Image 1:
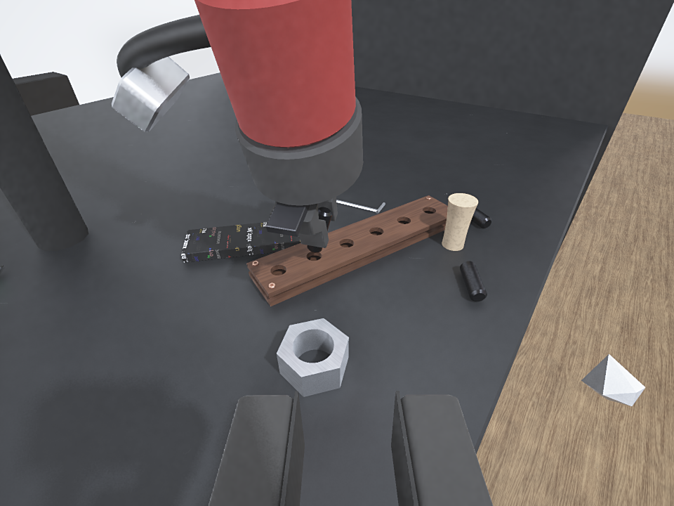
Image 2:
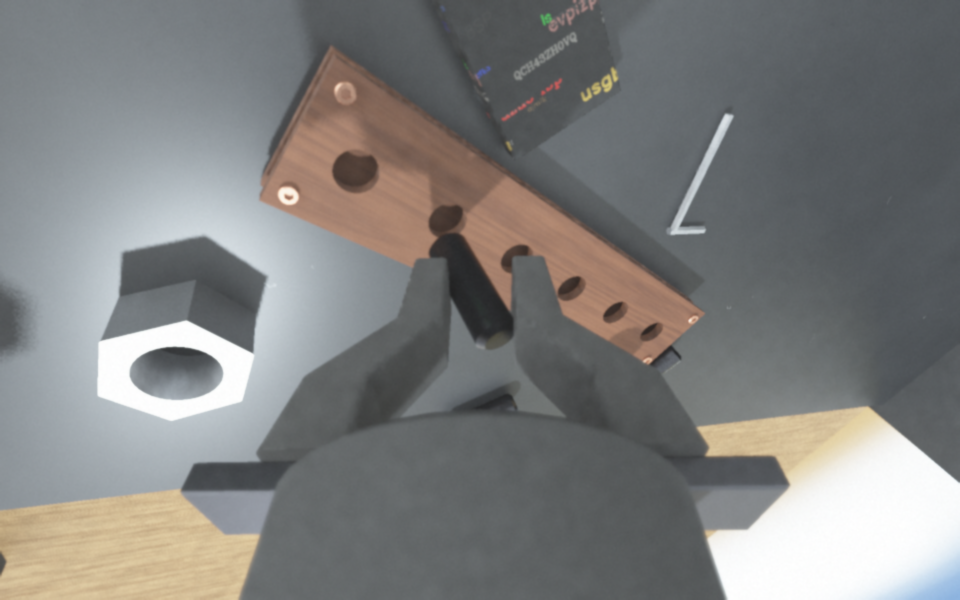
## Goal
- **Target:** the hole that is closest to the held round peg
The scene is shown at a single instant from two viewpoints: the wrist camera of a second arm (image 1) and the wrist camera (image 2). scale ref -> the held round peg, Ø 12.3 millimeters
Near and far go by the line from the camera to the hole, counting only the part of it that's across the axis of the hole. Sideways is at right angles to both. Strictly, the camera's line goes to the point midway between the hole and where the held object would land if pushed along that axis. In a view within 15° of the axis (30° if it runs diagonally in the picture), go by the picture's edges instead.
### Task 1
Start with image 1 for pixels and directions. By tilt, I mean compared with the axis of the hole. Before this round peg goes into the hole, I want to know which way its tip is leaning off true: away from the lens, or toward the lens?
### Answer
Toward the lens

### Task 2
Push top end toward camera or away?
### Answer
toward

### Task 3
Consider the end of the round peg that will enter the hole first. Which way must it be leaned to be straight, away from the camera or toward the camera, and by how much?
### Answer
Away from the camera, 2°

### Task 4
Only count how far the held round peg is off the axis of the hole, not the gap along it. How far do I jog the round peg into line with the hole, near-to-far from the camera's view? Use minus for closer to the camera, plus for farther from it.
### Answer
+4 mm

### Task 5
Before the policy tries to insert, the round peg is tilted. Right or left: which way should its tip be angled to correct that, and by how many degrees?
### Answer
Right, 16 degrees

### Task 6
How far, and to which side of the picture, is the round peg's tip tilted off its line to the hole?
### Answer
16° to the left

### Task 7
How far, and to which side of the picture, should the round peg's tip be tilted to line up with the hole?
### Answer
16° to the right
